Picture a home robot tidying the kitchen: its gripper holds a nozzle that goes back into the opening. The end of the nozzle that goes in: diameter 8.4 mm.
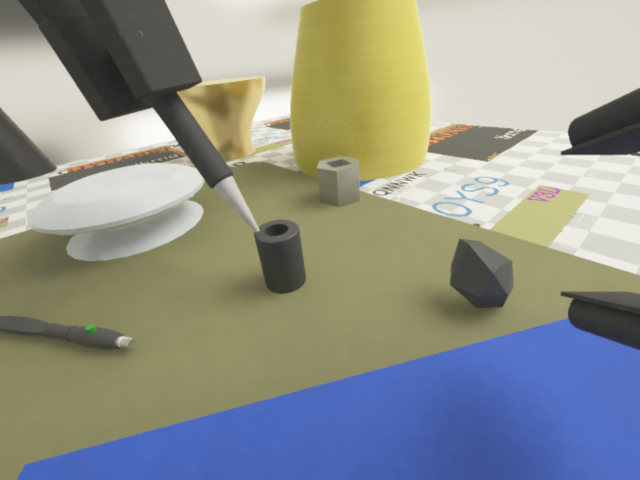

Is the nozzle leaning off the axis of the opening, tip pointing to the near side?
yes

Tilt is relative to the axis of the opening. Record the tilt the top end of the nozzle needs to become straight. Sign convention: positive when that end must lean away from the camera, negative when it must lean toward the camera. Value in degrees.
-28°

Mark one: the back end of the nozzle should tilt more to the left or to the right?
right

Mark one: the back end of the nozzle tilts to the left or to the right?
left
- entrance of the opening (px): (276,229)
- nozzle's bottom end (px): (258,231)
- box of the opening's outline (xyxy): [264, 223, 288, 236]
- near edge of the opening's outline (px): (277,235)
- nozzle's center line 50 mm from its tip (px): (179,121)
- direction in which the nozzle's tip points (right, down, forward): [0.55, 0.82, 0.14]
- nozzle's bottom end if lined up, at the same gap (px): (276,228)
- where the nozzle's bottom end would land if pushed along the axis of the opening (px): (258,232)
